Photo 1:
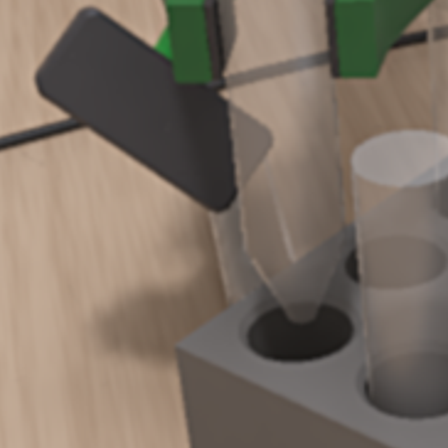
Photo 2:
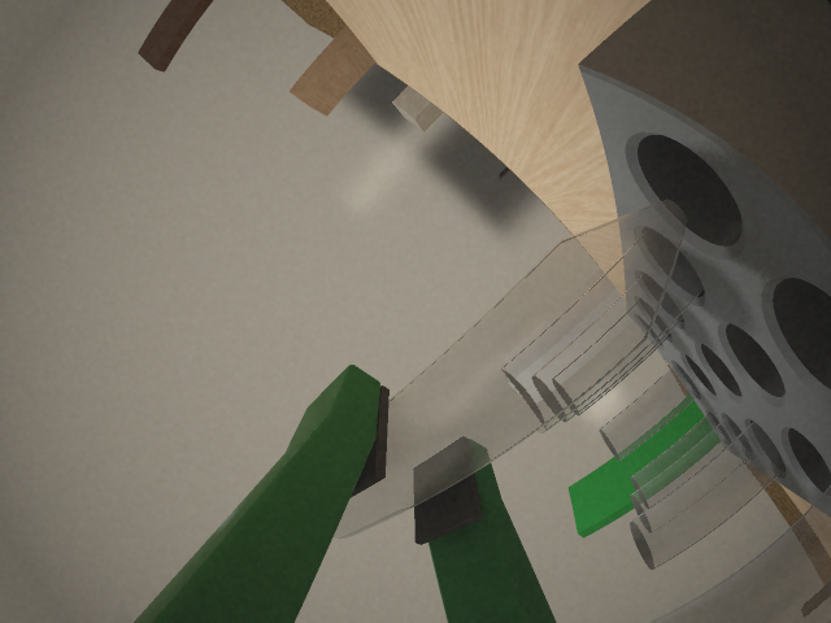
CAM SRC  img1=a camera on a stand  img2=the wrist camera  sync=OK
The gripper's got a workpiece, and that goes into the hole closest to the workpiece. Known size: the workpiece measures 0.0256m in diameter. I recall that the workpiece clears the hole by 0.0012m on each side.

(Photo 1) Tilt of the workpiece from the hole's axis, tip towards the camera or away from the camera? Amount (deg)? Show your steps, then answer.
If it were straight, the workpiece would be seen about 55° from end-on
It's seen about 55° from end-on
Its rear end leans 55 - 55 = 0°
So: 0°
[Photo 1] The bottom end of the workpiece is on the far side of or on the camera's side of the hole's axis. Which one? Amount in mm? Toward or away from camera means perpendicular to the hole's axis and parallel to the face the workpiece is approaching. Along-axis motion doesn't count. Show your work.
Photo 1: tip at (302, 316), hole at (299, 326)
Photo 2: tip at (675, 211), hole at (683, 198)
Let g be the gap along the axis, d the offset away from photo 1's camera, and s the offset to the right in photo 1
s ≈ 0.9 mm
In photo 1 it looks 2.5 mm out along the axis: 0.82 g + 0.57 d = 2.5
In photo 2 it looks 3.2 mm out along the axis: 0.88 g - 0.41 d + 0.23 s = 3.2
Solving: g = 3.3 mm, d = -0.3 mm
So: camera's side, 0.3 mm
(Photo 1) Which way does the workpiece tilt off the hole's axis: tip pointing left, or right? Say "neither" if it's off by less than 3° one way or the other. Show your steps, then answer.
Tip at (302, 316)
50 mm back along its center line: (287, 147)
If it were straight, that would be at (285, 147)
The difference has a component of 2.0 px right
At about 4.13 px/mm, that's 2.0 / 4.13 = 0.5 mm
Its rear end leans asin(0.5 / 50) = 1° that way, so its tip points left
So: neither
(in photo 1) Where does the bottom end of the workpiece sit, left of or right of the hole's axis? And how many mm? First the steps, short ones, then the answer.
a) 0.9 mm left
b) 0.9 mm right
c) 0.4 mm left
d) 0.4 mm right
Tip at (302, 316), hole at (299, 326)
Gap along the axis ≈ 3.3 mm
Pushed straight in, it lands at (303, 326)
Its miss has a component of 3.3 px right
Scale that way ≈ 3.87 px/mm
Offset = 3.3 / 3.87 = 0.9 mm
So: b
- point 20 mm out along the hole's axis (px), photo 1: (293, 261)
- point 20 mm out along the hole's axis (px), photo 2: (623, 264)
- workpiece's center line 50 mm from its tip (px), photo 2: (504, 379)
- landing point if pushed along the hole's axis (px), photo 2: (684, 201)
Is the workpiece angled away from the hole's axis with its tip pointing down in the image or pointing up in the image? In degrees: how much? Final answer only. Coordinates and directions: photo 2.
0°
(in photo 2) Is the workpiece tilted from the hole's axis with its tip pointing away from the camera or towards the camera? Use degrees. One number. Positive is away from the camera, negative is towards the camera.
0
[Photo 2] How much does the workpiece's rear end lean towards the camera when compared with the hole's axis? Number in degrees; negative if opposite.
0
